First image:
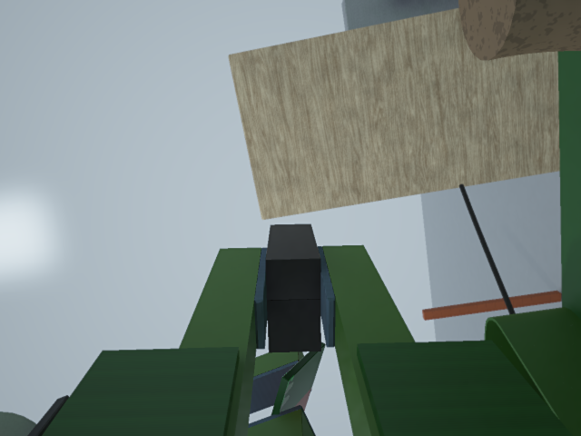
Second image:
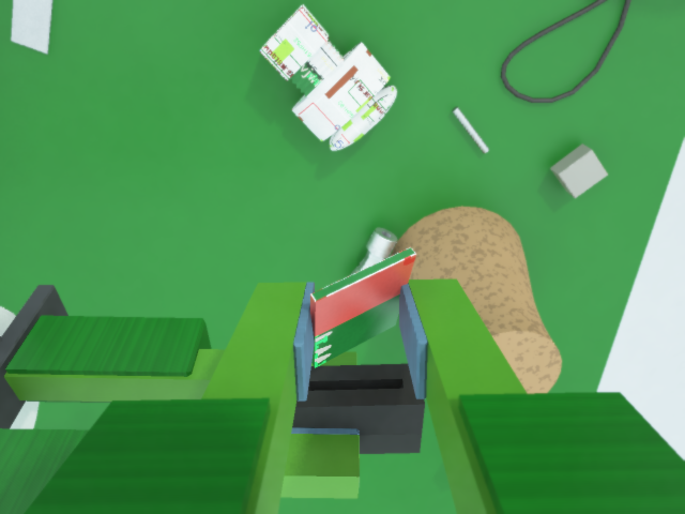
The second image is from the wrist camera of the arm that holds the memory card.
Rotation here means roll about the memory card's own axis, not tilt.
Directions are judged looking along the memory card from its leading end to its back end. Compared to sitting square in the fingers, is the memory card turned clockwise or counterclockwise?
Clockwise
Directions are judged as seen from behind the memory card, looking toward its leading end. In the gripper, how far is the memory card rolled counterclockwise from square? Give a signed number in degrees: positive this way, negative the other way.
30.2
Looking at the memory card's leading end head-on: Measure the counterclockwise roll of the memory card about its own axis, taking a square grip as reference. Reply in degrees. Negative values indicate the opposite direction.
-30.2
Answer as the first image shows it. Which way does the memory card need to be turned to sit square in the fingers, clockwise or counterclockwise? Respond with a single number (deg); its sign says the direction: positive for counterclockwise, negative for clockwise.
30.2
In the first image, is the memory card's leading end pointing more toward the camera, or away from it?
Toward
